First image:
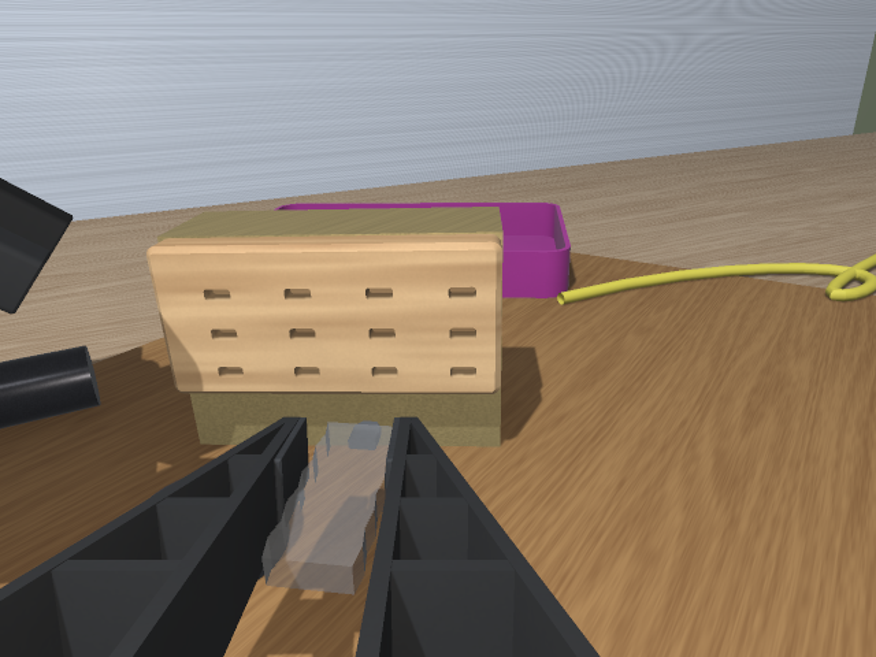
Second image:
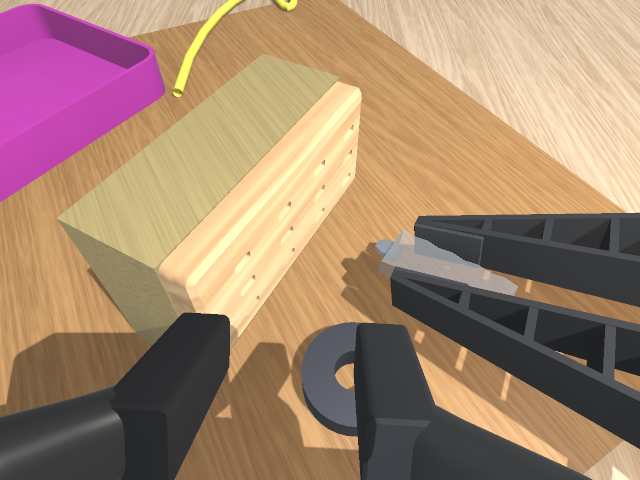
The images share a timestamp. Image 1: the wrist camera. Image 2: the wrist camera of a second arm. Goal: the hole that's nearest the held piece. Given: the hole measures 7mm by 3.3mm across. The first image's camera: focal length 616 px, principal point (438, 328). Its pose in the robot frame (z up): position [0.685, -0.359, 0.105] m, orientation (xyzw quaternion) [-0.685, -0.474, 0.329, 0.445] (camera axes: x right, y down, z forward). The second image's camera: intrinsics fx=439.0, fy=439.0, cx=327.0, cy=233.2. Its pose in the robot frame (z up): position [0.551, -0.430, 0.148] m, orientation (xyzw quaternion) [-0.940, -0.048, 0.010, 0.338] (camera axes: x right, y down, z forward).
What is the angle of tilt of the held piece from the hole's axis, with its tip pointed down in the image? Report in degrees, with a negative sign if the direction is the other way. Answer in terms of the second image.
-4
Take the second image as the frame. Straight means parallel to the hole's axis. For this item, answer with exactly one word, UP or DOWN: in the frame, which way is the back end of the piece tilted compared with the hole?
DOWN
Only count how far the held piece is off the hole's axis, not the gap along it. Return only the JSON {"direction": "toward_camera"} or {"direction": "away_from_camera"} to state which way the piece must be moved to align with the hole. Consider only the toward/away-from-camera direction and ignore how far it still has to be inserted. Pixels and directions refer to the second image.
{"direction": "toward_camera"}
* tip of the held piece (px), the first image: (370, 423)
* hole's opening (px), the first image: (384, 372)
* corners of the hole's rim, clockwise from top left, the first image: (371, 366), (397, 366), (397, 377), (372, 377)
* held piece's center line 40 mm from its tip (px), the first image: (319, 547)
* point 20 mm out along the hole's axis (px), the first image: (373, 410)
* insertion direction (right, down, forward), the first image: [0.06, -0.39, 0.92]
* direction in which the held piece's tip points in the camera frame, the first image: [0.13, -0.41, 0.90]
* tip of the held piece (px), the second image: (377, 243)
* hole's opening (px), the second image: (319, 215)
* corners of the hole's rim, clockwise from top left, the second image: (324, 206), (324, 212), (315, 224), (314, 218)
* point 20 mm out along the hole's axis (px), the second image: (370, 236)
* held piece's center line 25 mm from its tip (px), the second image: (444, 277)
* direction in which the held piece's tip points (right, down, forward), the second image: [-0.84, -0.43, 0.31]
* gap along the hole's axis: 23.1 mm
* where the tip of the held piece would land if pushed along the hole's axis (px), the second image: (319, 219)
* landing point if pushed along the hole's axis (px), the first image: (383, 378)
